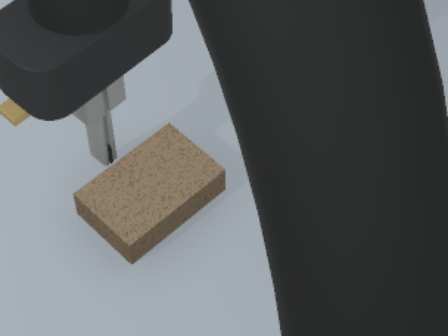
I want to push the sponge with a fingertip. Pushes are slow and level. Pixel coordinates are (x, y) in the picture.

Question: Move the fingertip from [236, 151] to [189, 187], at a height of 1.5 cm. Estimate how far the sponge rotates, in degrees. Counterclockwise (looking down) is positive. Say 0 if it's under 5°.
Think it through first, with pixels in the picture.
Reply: In the picture, it goes mostly left.
The center of mass is at [151, 191].
The push's line passes below the center of mass.
Pushing left, below the center of mass, turns it clockwise.
Answer: -8
